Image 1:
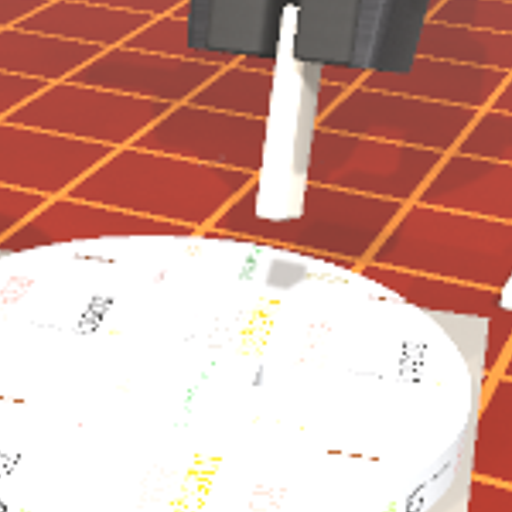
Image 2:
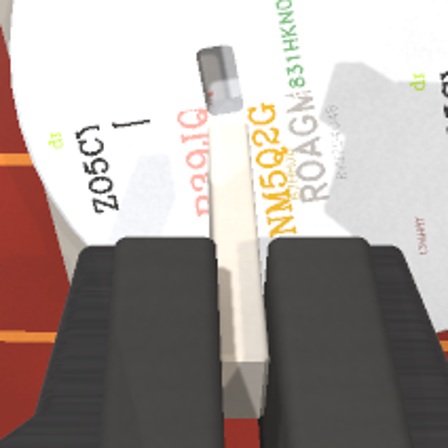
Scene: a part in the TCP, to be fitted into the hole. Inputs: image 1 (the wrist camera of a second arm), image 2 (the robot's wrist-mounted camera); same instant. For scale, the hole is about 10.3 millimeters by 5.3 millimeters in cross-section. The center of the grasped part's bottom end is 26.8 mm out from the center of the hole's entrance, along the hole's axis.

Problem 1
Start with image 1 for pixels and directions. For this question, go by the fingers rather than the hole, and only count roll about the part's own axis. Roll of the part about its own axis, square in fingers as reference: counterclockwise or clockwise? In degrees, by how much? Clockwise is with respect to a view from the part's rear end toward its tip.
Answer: 0.0°

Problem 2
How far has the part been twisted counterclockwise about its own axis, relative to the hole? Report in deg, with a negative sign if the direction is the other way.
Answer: -11.6

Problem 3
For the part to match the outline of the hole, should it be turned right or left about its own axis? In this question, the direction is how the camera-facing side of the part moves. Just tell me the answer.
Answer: right

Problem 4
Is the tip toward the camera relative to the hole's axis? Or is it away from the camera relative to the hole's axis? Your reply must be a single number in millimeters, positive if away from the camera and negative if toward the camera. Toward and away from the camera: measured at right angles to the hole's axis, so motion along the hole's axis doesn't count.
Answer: -0.5

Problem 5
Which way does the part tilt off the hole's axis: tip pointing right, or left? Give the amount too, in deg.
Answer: left, 2.9°

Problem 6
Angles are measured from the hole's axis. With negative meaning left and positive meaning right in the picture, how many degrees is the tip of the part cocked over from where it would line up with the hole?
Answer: -2.9°

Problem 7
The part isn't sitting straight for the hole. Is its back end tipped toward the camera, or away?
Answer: Away
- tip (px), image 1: (278, 217)
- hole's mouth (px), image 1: (273, 373)
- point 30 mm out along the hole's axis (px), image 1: (289, 197)
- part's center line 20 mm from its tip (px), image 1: (296, 83)
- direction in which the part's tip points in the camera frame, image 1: [-0.12, 0.98, 0.15]
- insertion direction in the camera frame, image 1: [-0.02, 0.89, 0.45]
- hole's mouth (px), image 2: (220, 80)
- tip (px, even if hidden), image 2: (227, 151)
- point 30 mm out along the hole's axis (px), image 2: (216, 170)
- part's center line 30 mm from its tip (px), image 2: (241, 381)
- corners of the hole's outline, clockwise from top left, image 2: (194, 49), (232, 43), (244, 110), (208, 116)
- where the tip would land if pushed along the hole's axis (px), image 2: (228, 74)
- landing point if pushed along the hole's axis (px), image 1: (264, 374)

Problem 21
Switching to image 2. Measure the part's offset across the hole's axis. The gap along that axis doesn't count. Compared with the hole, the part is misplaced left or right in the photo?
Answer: Right

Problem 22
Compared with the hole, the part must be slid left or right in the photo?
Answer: Left

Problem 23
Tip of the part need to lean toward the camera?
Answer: No

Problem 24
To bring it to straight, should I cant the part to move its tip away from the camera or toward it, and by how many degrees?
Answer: Tip away from the camera, 18.2°
